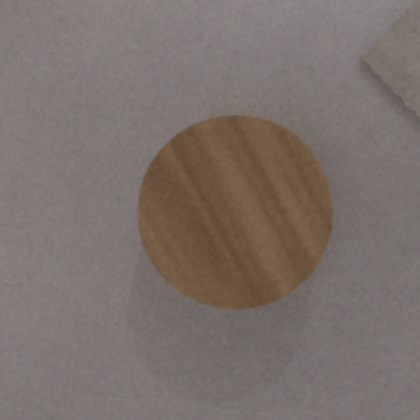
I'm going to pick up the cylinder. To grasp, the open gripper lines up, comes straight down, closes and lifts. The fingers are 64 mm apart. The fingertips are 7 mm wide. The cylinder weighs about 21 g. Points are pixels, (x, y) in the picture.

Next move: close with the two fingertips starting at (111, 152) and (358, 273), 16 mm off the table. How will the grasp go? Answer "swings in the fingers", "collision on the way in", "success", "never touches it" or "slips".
success
